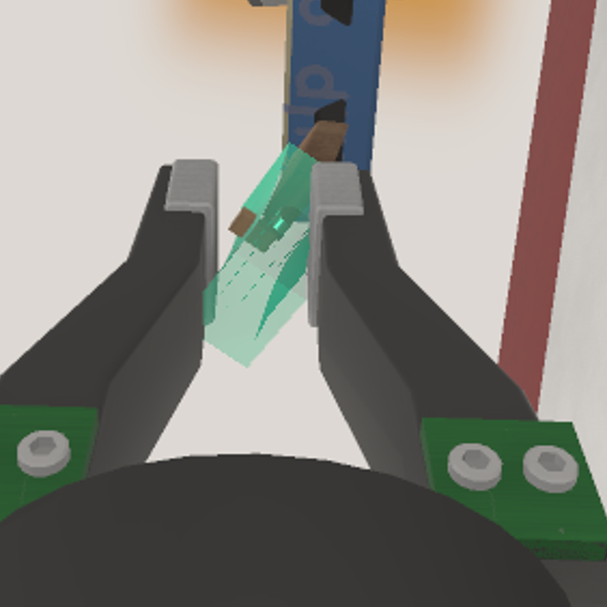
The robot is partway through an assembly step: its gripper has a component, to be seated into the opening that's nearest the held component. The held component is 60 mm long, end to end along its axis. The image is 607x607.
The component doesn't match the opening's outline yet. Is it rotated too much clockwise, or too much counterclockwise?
It's rotated too much clockwise.

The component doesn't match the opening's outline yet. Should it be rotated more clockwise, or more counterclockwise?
It should be rotated more counterclockwise.

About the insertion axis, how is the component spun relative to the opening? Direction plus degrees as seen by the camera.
CW 30.2°

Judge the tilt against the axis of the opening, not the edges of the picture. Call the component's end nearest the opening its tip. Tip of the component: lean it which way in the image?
Left

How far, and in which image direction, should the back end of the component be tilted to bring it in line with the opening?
6.9° to the right

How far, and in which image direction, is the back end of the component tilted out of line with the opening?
6.9° to the left

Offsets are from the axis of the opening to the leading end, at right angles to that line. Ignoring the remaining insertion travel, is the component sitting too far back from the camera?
No.

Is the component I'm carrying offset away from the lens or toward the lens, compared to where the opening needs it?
It's offset toward the lens.

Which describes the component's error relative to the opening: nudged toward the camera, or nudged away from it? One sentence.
It's nudged toward the camera.

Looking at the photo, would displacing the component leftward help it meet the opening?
No

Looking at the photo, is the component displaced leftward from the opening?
Yes
